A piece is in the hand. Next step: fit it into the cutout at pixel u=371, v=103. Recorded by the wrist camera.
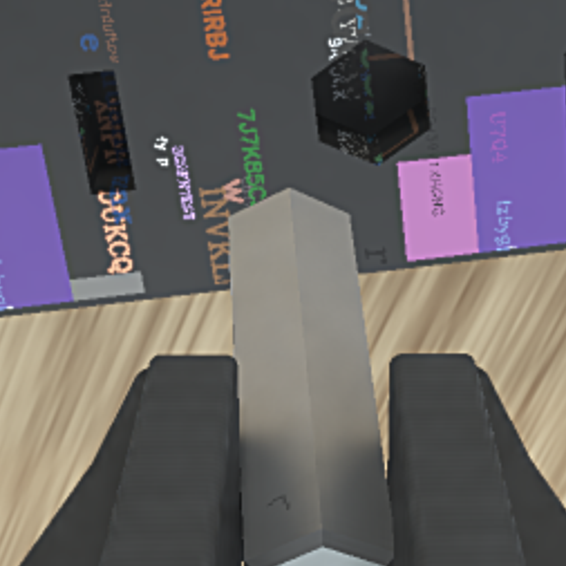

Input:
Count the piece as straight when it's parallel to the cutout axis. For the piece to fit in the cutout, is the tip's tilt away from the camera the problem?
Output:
No
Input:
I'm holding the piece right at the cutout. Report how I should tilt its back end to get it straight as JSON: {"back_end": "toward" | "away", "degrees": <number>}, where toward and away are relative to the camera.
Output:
{"back_end": "toward", "degrees": 17.9}
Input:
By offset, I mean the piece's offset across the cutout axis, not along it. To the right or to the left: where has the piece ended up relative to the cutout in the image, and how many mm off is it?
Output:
To the left, 13.3 mm
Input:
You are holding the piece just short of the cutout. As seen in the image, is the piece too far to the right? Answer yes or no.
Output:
No
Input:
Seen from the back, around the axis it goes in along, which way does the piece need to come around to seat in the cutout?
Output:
Counterclockwise
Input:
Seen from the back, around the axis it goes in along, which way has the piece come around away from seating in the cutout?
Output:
Clockwise
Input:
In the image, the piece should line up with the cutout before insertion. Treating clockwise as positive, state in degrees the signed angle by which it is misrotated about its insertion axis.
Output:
+6.7°
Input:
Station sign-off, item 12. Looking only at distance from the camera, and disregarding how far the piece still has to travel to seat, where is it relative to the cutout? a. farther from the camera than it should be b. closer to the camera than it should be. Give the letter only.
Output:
a
